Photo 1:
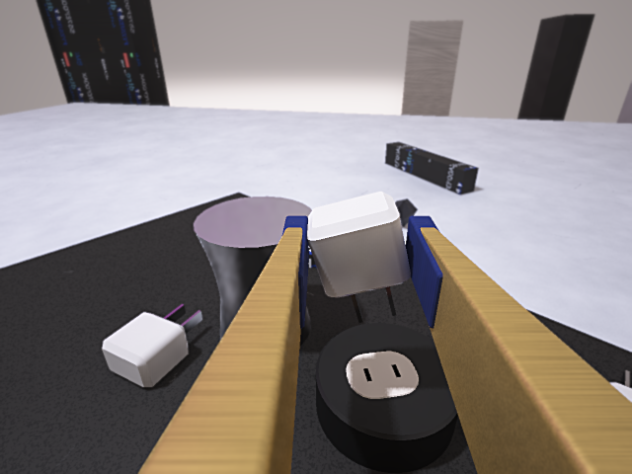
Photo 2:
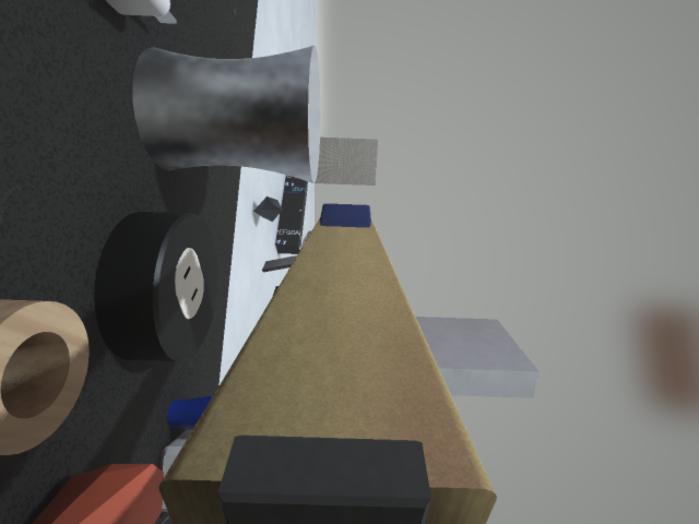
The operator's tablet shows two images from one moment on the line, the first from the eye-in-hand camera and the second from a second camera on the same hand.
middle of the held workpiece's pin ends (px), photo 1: (376, 314)
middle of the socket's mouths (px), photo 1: (381, 372)
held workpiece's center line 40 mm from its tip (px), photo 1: (352, 224)
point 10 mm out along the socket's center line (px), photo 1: (383, 355)
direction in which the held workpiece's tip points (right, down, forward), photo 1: [0.27, 0.84, 0.47]
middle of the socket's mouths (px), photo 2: (190, 283)
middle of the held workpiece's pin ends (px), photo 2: (269, 279)
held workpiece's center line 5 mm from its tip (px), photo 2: (280, 277)
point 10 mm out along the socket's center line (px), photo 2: (214, 284)
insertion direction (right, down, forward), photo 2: [-1.00, -0.04, -0.01]
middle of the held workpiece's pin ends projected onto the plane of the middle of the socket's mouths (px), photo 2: (186, 276)
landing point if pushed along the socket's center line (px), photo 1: (371, 376)
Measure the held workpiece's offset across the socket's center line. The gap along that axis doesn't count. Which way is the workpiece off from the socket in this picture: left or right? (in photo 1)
left
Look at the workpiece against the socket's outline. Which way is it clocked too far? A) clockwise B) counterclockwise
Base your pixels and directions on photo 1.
A
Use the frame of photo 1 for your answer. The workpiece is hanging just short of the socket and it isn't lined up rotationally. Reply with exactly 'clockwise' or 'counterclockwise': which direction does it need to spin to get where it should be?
counterclockwise
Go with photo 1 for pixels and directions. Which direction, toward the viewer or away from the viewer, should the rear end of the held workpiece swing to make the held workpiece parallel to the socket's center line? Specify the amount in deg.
away, 5°
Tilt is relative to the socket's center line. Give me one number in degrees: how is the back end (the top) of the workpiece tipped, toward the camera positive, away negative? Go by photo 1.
+5°
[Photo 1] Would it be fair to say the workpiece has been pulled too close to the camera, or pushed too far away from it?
pulled
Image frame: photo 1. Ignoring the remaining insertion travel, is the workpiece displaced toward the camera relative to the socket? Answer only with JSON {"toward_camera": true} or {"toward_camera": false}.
{"toward_camera": true}
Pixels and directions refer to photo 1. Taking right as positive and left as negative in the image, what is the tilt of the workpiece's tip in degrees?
15°
